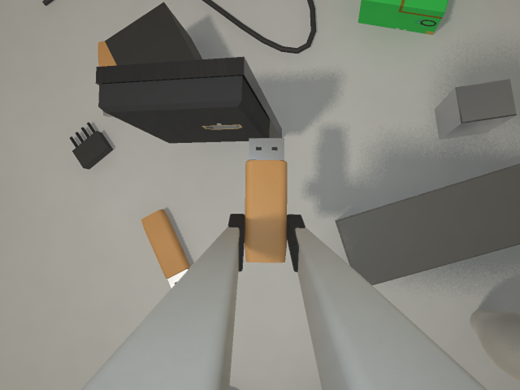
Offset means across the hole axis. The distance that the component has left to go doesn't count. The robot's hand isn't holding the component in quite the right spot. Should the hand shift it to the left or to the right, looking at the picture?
It should shift it to the left.
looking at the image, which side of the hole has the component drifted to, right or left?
right
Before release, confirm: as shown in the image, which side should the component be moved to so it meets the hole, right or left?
Left
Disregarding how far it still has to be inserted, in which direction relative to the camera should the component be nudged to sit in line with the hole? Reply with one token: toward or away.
away
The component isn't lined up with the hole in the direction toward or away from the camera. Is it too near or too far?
Too near
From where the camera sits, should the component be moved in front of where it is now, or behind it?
behind
